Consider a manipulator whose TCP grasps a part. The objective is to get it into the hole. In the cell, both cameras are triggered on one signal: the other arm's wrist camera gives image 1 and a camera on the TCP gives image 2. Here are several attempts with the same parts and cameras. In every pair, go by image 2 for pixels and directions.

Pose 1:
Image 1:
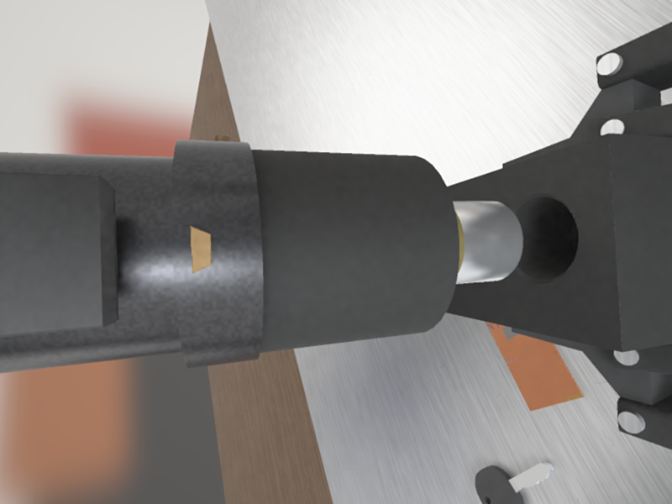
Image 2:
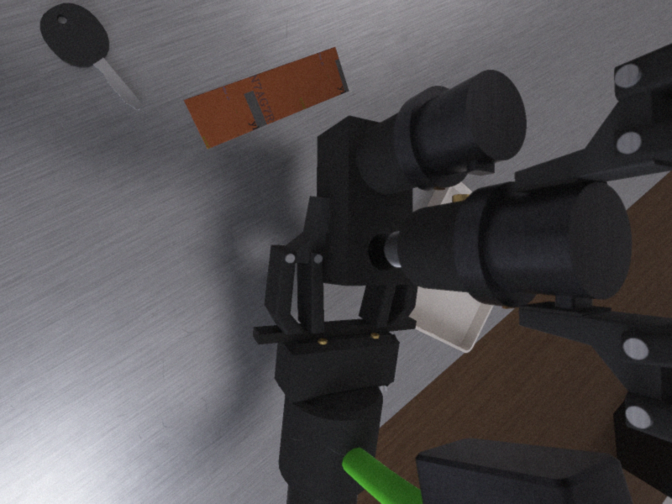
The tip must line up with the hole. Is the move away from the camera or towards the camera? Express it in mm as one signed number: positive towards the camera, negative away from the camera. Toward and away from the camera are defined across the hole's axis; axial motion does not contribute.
0
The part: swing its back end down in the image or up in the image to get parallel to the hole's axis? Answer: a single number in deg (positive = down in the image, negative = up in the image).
0.2

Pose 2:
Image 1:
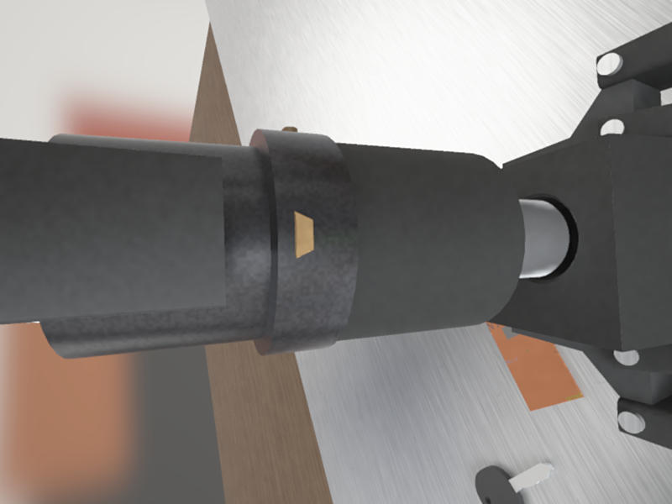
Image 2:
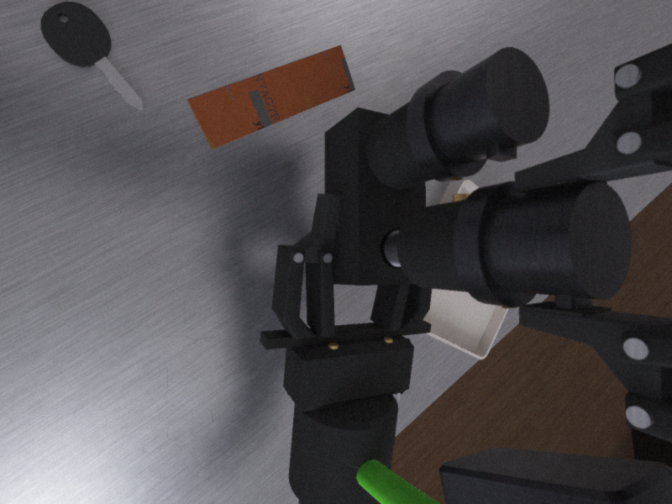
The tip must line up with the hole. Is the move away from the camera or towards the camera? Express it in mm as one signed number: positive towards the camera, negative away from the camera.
0
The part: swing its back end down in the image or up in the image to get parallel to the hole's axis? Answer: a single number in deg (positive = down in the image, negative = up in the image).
-2.0

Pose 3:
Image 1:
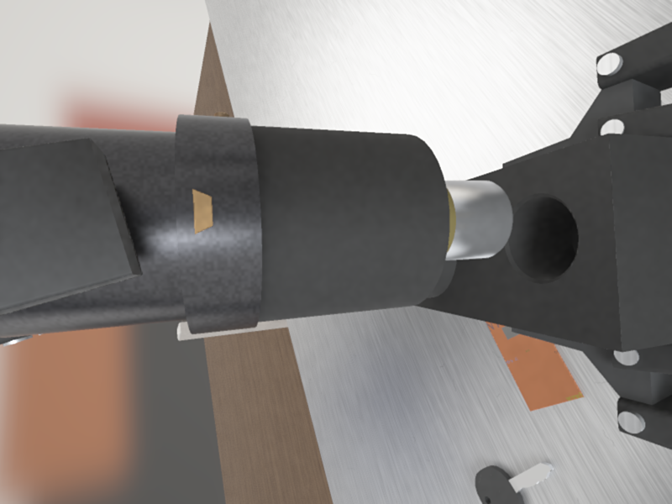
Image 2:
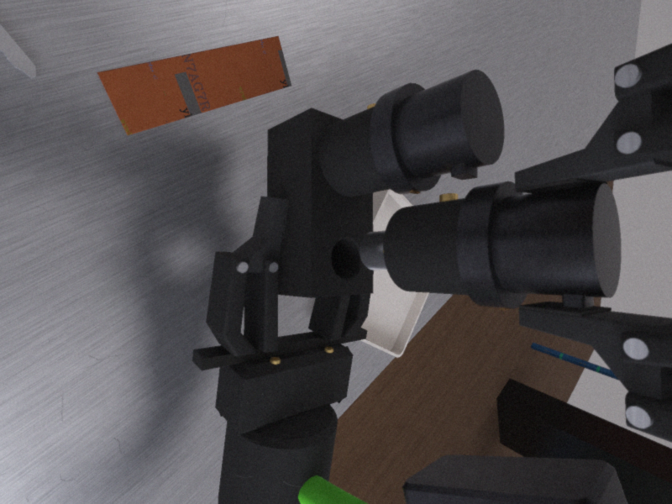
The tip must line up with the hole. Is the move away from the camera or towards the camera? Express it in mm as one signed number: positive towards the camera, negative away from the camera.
5
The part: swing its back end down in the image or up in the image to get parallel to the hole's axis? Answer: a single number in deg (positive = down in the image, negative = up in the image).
0.0

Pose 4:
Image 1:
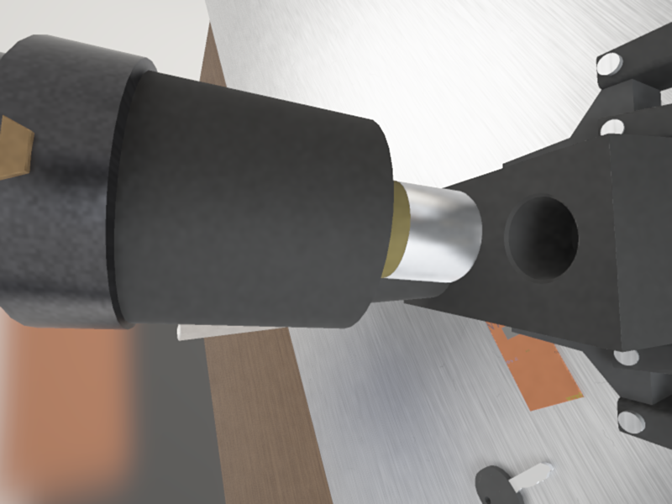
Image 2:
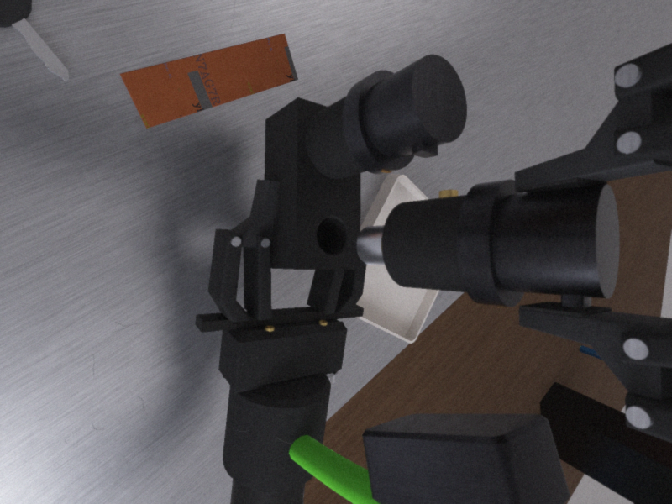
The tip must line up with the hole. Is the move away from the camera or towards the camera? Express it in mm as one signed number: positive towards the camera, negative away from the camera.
0
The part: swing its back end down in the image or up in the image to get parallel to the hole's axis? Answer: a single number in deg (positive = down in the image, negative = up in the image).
-1.6

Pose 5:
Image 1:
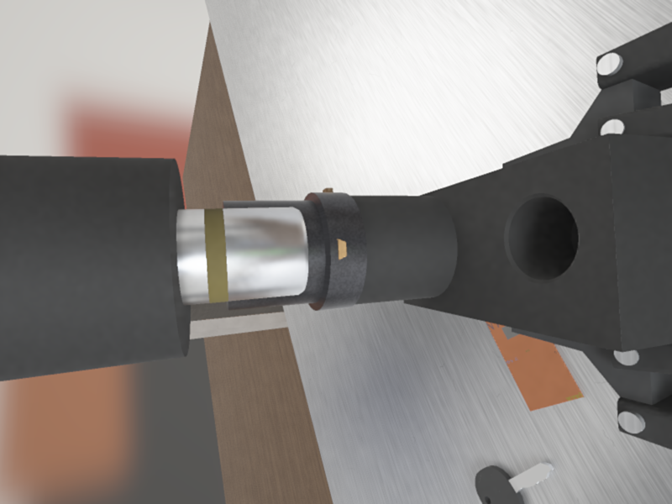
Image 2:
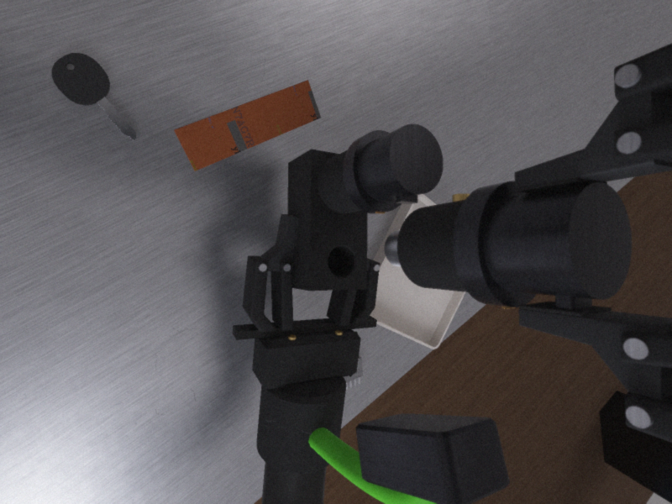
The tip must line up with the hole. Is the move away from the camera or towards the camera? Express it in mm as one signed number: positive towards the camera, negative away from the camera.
0
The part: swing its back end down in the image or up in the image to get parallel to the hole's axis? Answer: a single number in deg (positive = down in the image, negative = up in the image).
-0.1

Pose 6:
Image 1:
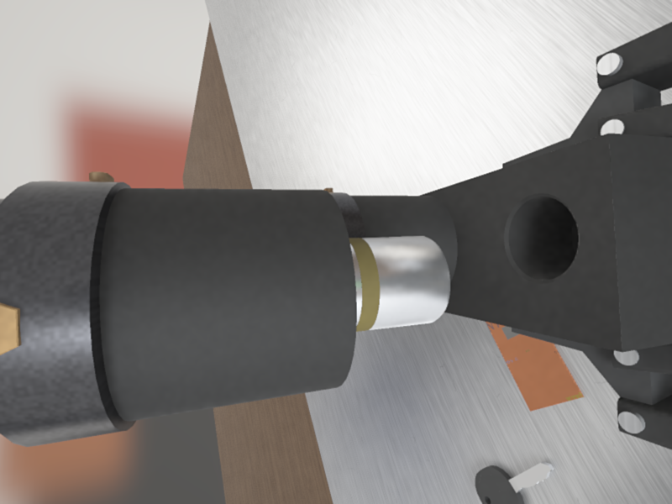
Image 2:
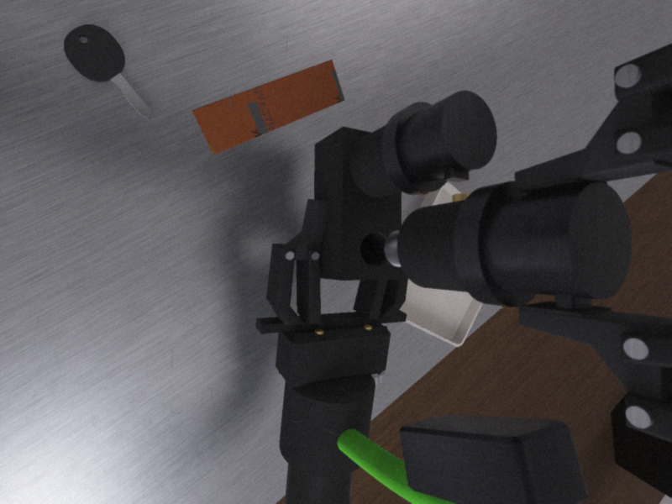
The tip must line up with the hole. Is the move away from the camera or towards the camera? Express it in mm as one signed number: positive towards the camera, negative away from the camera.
-7
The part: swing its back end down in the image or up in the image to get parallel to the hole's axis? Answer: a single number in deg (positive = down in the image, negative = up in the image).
0.0
